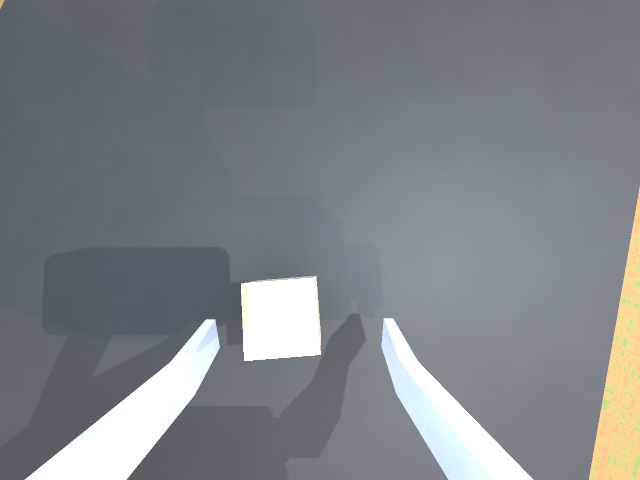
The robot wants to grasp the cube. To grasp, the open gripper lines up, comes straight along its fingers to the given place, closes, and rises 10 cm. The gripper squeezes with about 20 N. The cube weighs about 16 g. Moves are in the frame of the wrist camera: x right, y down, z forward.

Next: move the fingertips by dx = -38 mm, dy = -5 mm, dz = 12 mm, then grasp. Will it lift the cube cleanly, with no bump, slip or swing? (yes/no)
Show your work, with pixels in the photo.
Open fingertips: (150, 313) and (298, 312)
Their height above the table: 7 mm
Way in: a finger hits the cube at (293, 356).
Answer: no
